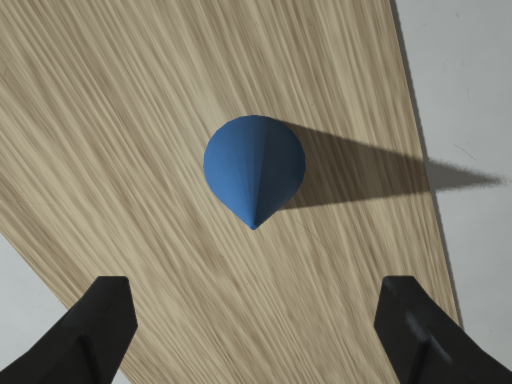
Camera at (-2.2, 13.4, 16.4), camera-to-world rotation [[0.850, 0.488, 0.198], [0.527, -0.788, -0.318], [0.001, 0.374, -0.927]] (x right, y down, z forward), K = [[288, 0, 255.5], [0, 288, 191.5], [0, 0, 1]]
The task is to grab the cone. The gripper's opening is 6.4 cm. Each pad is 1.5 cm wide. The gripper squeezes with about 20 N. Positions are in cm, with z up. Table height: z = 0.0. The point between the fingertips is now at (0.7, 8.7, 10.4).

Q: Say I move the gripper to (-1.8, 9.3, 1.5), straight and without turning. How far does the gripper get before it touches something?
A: About 7.8 cm

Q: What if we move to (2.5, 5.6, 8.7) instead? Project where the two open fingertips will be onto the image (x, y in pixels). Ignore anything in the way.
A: (163, 346) and (339, 346)
